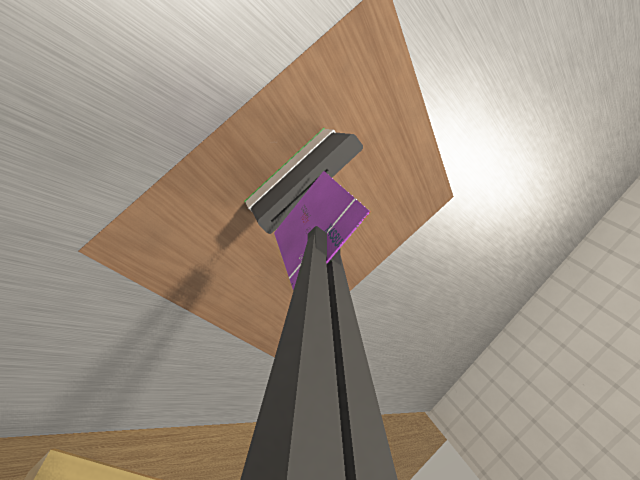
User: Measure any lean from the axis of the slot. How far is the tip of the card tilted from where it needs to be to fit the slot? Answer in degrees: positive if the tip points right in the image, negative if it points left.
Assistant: +2.8°
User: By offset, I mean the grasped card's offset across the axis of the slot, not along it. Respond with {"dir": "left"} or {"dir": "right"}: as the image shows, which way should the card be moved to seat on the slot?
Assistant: {"dir": "right"}
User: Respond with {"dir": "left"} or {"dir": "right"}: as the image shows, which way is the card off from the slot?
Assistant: {"dir": "left"}
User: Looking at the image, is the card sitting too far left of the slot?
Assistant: Yes
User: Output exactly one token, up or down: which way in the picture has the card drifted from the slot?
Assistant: down
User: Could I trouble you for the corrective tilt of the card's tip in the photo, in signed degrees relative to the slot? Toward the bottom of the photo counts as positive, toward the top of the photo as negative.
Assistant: +4.8°
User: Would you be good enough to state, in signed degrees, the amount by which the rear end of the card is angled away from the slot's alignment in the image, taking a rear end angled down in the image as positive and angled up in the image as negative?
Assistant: +4.8°
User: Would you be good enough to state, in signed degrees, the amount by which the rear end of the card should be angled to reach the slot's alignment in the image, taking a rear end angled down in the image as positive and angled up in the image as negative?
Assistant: -4.8°
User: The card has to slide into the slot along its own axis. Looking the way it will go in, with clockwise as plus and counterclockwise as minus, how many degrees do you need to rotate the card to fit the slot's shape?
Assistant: +10.8°
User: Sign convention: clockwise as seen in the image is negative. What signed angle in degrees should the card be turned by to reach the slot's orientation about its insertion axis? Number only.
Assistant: -10.8
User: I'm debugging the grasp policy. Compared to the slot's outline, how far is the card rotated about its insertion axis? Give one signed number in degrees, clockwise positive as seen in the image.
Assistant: -10.8°
